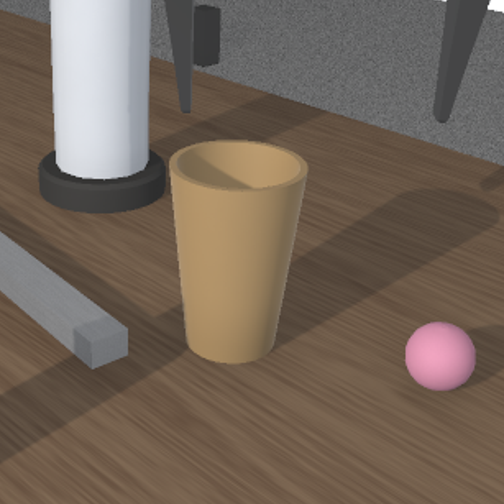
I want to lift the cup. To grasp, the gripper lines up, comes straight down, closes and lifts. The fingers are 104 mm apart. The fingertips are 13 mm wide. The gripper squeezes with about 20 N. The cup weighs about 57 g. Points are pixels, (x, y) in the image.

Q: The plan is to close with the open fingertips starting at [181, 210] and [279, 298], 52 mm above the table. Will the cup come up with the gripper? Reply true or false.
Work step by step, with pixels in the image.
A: Way in: clear.
The fingers overlap it by 46 mm from their tips.
Width at the pads: 65 mm
Once gripped, the pads press on it head-on.
Weight: about 57 g
Center of mass: [233, 258], 4 mm horizontally from the middle of where it's gripped
The pads can hold that.
Answer: true
